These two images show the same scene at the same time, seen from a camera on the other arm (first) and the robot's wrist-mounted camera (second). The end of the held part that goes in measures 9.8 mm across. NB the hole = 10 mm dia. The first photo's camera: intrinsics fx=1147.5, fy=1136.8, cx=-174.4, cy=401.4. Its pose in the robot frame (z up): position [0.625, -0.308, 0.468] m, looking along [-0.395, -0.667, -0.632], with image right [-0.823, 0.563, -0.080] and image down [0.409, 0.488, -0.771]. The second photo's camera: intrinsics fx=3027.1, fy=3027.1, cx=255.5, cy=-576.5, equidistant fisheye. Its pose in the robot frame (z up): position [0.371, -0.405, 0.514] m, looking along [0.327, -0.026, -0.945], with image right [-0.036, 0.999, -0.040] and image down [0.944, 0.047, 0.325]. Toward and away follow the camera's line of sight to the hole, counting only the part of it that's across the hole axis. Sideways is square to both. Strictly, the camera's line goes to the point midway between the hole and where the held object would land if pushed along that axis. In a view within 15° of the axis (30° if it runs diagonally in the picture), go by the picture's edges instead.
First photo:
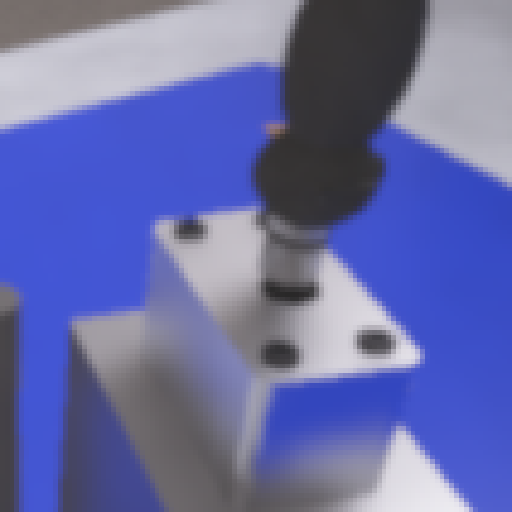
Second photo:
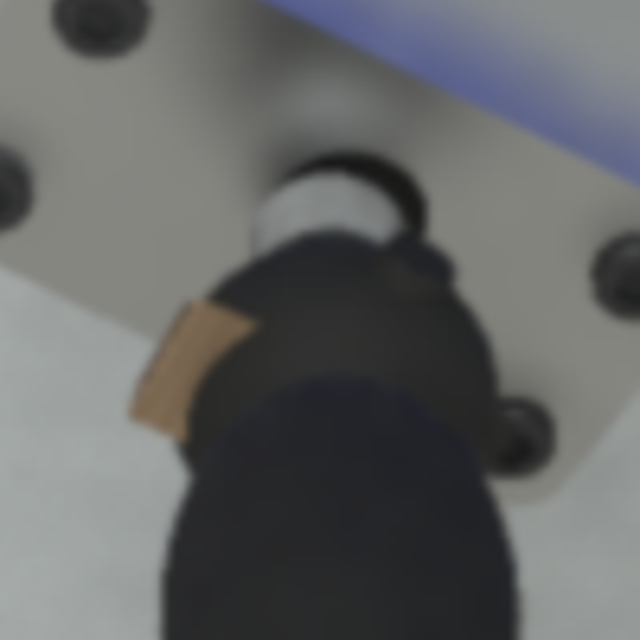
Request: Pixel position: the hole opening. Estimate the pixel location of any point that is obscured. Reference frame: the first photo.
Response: (290, 288)
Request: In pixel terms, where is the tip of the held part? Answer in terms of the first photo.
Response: (286, 270)
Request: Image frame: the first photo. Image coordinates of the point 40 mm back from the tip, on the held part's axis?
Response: (356, 36)
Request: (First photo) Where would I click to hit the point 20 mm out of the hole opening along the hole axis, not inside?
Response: (312, 182)
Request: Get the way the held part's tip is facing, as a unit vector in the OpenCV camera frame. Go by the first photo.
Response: [0.00, 0.78, 0.62]
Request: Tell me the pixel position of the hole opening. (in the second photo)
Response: (350, 216)
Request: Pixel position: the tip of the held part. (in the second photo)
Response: (327, 240)
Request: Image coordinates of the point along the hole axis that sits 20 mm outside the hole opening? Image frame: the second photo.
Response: (346, 410)
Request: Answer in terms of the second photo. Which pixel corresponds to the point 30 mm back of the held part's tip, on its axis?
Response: (337, 519)
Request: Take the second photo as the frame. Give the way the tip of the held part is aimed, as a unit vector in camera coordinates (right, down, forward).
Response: [0.00, -0.25, 0.97]
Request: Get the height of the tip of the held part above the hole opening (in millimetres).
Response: 3 mm
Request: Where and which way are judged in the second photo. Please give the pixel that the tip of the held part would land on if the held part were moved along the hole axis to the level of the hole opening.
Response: (328, 215)
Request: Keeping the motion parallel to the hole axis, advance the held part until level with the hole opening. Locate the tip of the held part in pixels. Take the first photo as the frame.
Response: (283, 285)
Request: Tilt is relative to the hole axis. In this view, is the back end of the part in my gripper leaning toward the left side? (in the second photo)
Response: No
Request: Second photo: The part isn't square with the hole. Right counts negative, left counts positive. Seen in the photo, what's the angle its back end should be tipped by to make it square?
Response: 2°
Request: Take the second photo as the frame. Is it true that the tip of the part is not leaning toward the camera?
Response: Yes
